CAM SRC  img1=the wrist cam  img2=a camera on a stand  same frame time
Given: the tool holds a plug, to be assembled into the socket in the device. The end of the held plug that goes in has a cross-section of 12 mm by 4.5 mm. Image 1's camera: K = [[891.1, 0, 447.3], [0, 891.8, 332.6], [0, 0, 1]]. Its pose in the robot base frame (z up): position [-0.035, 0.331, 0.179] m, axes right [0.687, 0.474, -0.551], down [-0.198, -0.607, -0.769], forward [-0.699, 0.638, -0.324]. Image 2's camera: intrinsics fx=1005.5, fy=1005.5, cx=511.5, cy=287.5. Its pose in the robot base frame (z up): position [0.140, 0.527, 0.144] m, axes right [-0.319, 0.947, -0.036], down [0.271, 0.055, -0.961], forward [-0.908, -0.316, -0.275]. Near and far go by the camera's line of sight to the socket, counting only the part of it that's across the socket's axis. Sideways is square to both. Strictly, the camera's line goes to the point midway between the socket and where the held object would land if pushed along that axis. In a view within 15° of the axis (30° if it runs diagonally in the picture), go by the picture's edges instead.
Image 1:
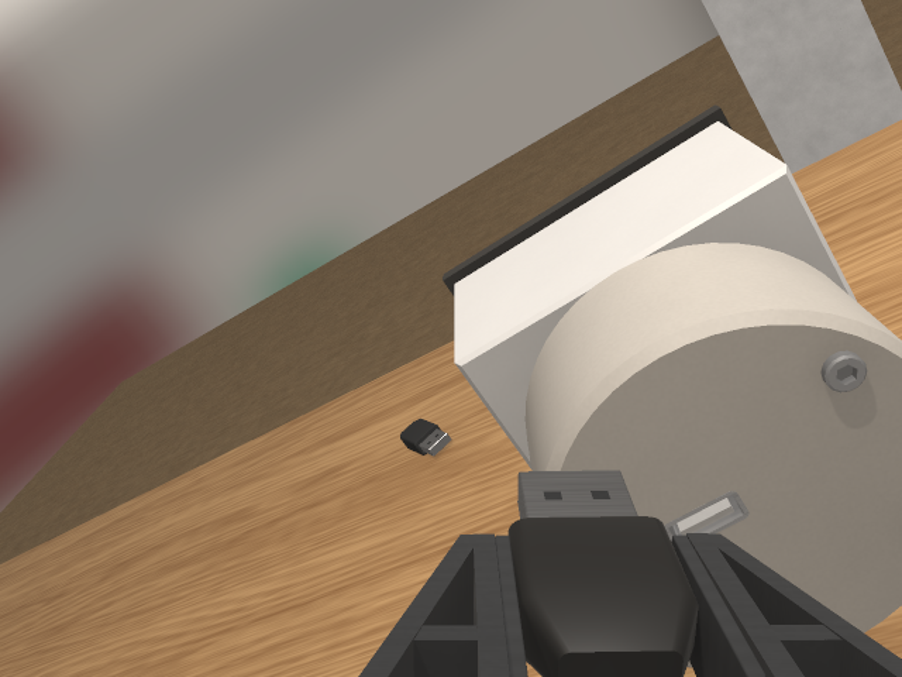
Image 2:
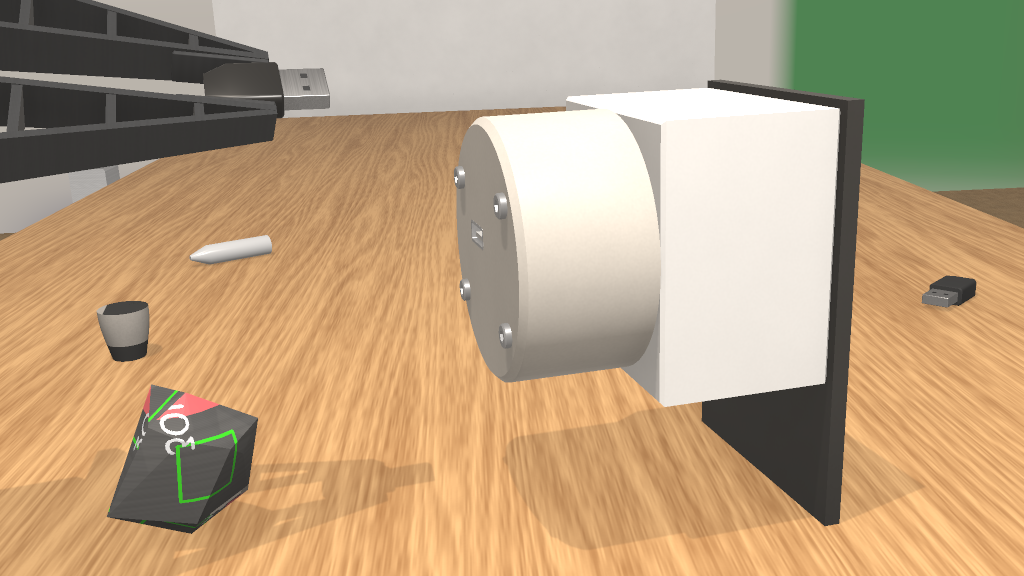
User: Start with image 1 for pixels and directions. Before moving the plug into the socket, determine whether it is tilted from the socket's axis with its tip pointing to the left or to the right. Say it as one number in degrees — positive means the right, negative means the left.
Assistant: -1.9

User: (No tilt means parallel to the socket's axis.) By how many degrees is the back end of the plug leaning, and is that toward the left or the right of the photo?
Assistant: 1.9°, toward the right.

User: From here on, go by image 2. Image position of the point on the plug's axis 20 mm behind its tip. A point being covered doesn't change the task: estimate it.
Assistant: (249, 90)

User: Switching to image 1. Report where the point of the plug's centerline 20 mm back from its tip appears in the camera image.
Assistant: (597, 593)

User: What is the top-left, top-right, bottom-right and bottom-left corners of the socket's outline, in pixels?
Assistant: (667, 527), (732, 494), (744, 514), (680, 546)

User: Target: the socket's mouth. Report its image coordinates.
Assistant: (706, 521)

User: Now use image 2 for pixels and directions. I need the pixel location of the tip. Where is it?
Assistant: (326, 88)

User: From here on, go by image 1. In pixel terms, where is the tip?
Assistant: (568, 486)

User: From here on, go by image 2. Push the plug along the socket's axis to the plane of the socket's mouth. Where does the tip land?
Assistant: (463, 80)

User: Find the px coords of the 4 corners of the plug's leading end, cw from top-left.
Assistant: (323, 67), (330, 95), (329, 109), (323, 81)

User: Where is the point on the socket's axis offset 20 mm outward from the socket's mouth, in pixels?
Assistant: (406, 241)

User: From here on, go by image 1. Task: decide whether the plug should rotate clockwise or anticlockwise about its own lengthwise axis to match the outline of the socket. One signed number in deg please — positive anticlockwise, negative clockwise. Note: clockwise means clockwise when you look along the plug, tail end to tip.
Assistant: 33.0

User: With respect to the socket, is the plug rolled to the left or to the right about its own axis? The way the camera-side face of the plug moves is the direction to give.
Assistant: right

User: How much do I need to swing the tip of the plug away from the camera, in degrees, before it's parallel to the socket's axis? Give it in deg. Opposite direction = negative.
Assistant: -1.8

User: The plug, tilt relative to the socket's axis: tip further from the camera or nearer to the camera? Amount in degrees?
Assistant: further, 1.8°

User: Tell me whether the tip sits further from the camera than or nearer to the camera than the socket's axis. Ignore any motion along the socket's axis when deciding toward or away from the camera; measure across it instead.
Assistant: nearer

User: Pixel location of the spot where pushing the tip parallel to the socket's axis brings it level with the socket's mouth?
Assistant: (540, 355)

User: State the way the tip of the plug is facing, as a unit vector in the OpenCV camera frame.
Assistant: [-0.01, -0.35, 0.94]

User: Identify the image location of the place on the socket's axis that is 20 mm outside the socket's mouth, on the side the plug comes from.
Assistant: (741, 599)

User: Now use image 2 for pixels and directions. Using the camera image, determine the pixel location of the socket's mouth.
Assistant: (477, 234)
